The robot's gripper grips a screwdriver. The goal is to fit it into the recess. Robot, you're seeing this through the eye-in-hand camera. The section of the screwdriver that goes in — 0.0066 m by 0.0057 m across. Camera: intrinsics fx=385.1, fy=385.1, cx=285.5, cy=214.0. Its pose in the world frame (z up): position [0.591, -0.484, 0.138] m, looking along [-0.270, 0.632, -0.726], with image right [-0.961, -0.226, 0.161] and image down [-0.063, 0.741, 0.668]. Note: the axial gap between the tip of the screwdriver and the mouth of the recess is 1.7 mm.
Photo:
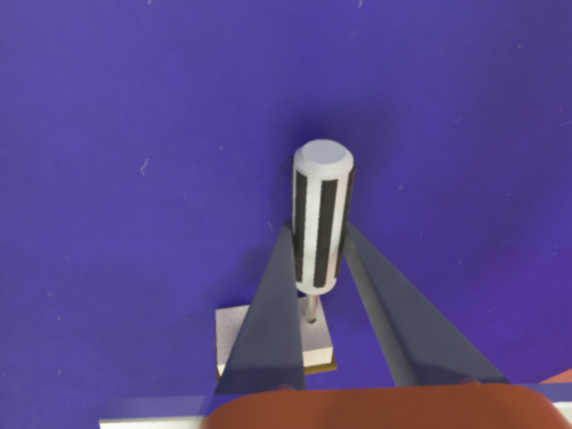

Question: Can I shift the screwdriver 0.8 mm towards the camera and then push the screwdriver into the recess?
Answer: No. Turn the screwdriver 8° counterclockwise, as seen from its tail end. Then make that move, and slide it straight in.
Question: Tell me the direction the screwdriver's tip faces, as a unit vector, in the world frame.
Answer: [-0.23, 0.97, 0.00]
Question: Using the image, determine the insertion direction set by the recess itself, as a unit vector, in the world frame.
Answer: [-0.24, 0.97, 0.00]
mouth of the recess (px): (310, 318)
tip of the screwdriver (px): (310, 315)
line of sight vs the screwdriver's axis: 33°
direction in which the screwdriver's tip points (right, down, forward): [0.00, 0.74, 0.68]
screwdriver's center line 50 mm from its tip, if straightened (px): (313, 259)
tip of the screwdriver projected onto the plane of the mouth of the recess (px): (310, 317)
